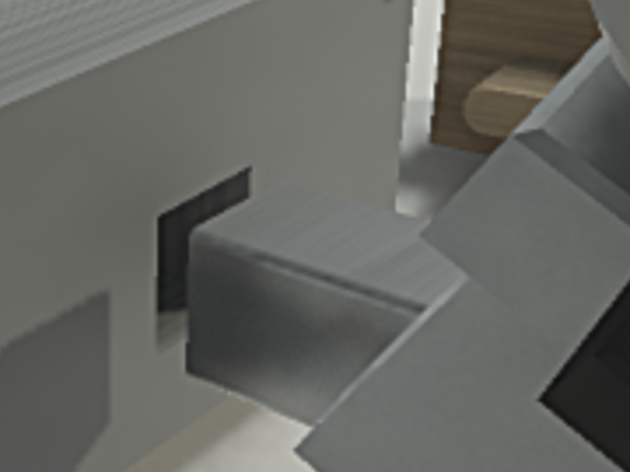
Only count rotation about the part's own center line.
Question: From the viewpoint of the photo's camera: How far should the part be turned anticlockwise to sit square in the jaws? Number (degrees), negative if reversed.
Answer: 13.2
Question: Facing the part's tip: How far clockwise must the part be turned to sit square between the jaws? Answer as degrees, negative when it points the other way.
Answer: 13.2
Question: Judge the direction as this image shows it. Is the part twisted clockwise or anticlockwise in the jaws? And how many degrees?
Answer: Clockwise, 13.2 degrees
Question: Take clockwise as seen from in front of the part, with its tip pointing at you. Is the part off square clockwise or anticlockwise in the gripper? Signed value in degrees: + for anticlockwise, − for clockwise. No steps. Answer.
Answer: 13.2
